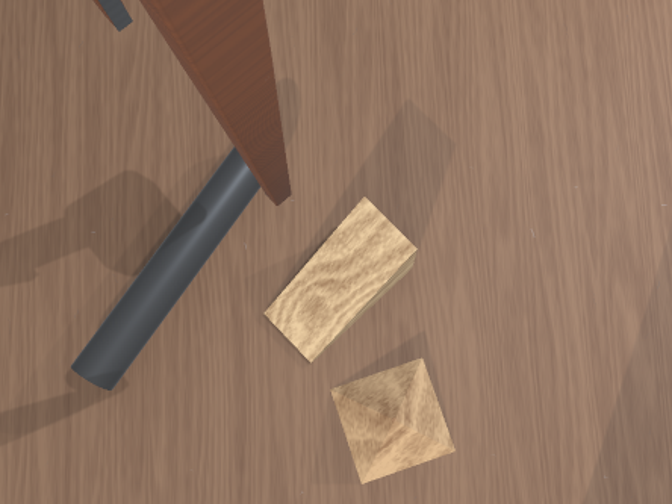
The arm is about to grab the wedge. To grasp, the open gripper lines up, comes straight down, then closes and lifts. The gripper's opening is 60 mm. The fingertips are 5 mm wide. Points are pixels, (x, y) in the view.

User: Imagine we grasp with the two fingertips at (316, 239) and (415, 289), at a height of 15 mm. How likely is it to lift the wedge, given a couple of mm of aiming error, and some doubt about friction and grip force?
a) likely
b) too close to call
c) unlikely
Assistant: a
